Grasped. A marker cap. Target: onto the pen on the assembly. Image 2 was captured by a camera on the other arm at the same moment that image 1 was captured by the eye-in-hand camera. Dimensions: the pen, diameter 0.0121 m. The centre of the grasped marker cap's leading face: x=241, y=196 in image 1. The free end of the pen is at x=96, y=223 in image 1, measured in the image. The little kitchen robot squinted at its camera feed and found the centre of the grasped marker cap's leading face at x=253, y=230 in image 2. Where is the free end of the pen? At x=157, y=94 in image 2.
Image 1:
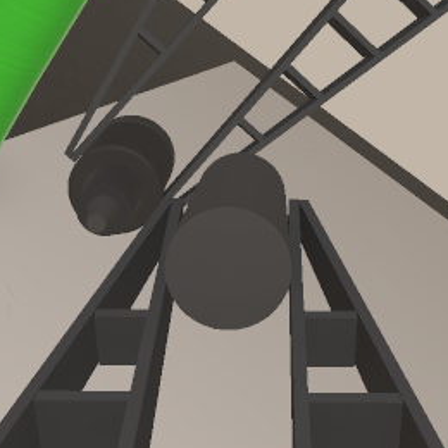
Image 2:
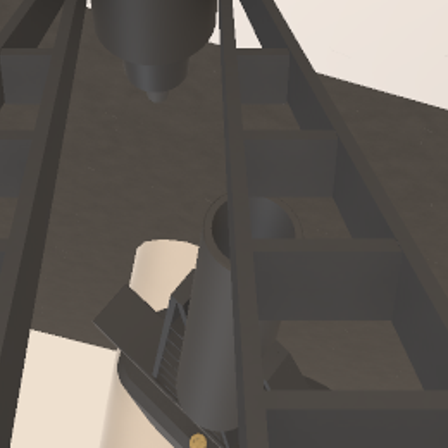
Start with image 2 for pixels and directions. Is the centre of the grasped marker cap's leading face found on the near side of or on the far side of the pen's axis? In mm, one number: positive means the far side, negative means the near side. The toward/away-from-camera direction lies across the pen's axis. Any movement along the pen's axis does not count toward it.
-23
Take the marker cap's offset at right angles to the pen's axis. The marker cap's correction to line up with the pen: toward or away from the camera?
Away
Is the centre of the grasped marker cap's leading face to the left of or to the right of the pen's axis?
Right
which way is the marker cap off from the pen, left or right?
right
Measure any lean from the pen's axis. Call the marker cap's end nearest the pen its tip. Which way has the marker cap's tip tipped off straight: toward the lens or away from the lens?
Away from the lens, by 6°.
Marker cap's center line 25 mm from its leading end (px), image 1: x=236, y=225
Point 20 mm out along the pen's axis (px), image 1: x=73, y=265
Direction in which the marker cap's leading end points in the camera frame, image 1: [0.00, -0.17, 0.99]
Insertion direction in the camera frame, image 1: [0.00, -0.30, 0.95]
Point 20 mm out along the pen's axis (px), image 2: x=160, y=158
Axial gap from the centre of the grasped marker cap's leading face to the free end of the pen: 4 mm
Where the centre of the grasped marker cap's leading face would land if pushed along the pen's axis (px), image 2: x=254, y=219
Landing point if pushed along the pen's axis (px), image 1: x=241, y=190
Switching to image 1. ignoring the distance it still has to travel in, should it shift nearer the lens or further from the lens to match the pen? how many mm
further from the lens, 15 mm
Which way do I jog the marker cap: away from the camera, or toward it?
away
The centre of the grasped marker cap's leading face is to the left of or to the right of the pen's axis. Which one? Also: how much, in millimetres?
23 mm right
